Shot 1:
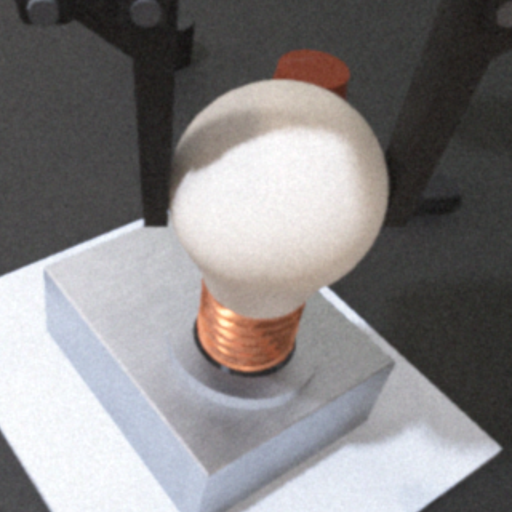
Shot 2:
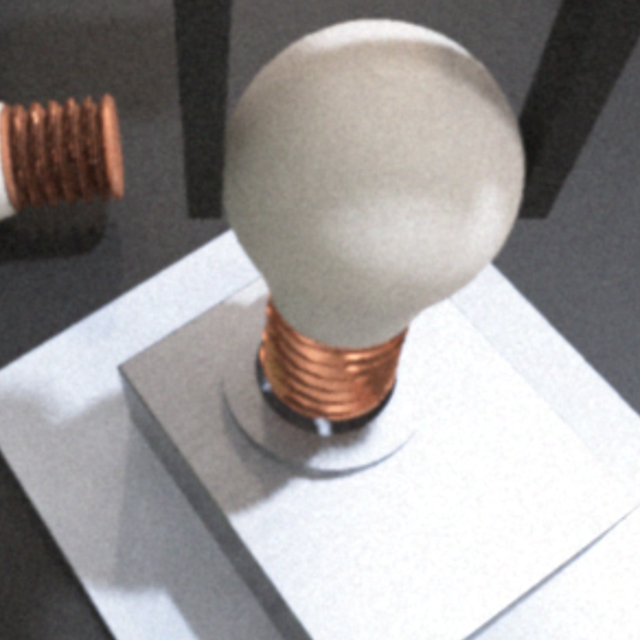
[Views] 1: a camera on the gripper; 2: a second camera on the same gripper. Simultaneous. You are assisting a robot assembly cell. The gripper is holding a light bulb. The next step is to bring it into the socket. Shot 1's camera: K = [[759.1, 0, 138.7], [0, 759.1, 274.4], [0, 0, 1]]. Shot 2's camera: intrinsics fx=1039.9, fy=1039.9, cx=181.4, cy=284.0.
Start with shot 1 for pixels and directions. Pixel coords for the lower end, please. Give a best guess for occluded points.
[245, 330]
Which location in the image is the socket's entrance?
[244, 335]
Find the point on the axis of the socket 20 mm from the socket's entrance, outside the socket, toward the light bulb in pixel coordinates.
[257, 284]
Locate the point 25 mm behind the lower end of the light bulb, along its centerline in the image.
[257, 274]
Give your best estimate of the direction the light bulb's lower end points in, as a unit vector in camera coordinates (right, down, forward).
[0.00, 0.59, 0.81]
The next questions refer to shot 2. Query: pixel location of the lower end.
[327, 364]
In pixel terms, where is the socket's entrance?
[326, 367]
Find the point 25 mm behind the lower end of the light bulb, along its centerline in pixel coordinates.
[343, 287]
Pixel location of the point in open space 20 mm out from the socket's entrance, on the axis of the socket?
[333, 321]
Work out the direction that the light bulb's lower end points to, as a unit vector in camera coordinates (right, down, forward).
[0.00, 0.59, 0.81]
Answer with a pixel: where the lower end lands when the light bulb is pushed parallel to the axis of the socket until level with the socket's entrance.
[326, 368]
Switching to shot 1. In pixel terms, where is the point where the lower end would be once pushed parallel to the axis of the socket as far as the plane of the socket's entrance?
[244, 335]
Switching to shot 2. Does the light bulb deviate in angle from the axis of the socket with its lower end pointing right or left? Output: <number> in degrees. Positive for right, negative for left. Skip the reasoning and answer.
-2
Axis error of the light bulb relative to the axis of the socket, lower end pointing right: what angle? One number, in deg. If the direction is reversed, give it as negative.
-2
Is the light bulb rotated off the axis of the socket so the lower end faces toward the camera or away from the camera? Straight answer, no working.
toward
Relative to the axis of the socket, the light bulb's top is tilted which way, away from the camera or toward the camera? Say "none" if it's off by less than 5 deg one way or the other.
away
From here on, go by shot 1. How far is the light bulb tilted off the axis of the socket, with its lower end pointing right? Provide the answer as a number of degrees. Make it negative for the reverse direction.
1
